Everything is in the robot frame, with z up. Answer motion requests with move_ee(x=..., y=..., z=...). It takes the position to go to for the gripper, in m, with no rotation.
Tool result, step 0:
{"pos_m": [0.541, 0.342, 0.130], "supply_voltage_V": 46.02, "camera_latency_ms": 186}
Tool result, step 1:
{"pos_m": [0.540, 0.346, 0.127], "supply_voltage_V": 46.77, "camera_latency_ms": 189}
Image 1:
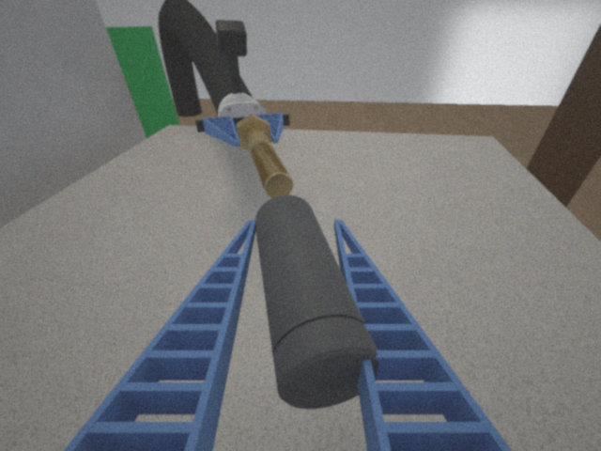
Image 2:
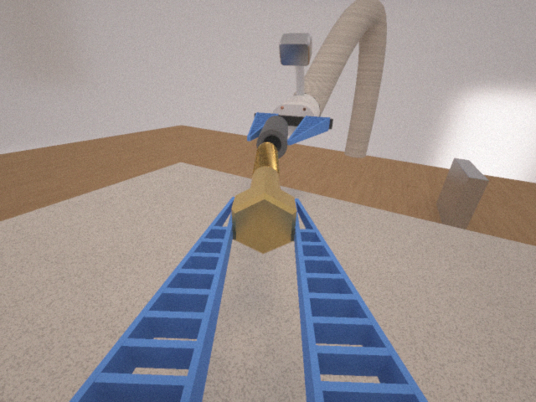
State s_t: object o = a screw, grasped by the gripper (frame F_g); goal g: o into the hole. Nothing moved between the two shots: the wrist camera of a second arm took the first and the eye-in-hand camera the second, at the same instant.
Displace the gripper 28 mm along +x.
move_ee(x=0.568, y=0.346, z=0.127)
